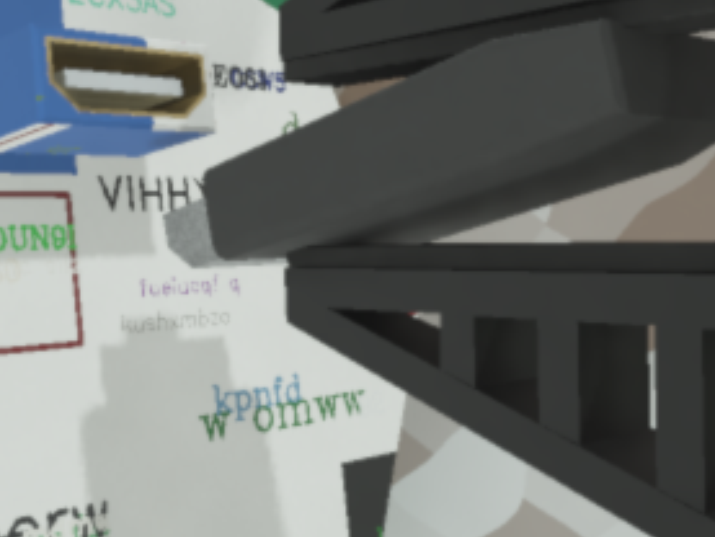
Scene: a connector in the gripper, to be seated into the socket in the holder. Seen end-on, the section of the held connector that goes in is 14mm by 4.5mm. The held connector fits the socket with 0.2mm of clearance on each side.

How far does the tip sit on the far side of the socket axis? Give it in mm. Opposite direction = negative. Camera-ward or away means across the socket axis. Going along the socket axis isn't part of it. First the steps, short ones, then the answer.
Tip at (233, 240), socket at (131, 80)
Gap along the axis ≈ 0.5 mm
Pushed straight in, it lands at (229, 241)
Its miss has a component of 48.2 px farther from the camera
Scale that way ≈ 9.51 px/mm
Offset = 48.2 / 9.51 = 5.1 mm
Answer: 5.1

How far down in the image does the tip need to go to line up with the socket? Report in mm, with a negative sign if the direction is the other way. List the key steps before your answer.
Tip at (233, 240), socket at (131, 80)
Gap along the axis ≈ 0.5 mm
Pushed straight in, it lands at (229, 241)
Its miss has a component of 181.7 px down in the image
Scale that way ≈ 12.26 px/mm
Offset = 181.7 / 12.26 = 14.8 mm
Answer: -14.8

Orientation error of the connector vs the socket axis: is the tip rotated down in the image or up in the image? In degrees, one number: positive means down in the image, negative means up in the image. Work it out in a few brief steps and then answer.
Tip at (233, 240)
30 mm back along its center line: (514, 136)
If it were straight, that would be at (525, 182)
The difference has a component of 46.8 px up in the image
At about 15.25 px/mm, that's 46.8 / 15.25 = 3.1 mm
Its rear end leans asin(3.1 / 30) = 6° that way, so its tip points down in the image
Answer: 6

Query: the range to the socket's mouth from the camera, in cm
9.5 cm

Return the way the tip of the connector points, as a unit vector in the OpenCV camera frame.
[-0.66, 0.22, 0.72]

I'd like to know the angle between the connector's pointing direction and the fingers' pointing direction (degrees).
13°

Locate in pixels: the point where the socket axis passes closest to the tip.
(134, 79)
